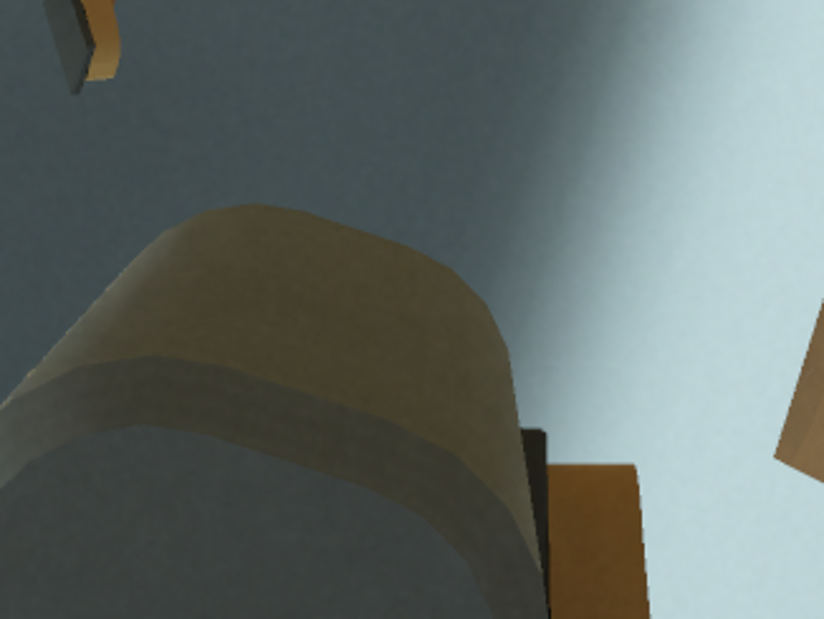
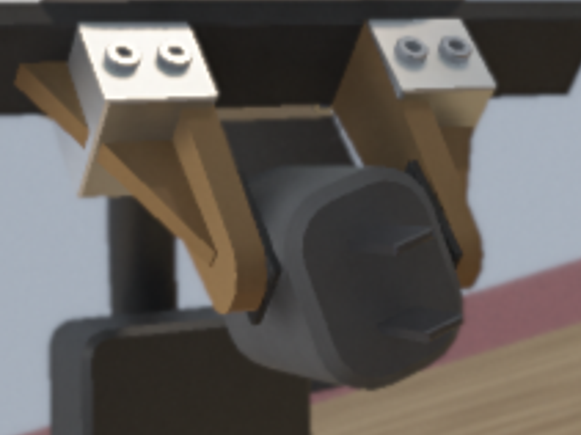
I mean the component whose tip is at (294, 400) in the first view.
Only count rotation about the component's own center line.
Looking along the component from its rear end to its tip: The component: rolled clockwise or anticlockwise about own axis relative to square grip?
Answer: Clockwise
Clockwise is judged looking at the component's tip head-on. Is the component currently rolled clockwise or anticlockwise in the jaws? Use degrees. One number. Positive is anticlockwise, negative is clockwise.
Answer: 19
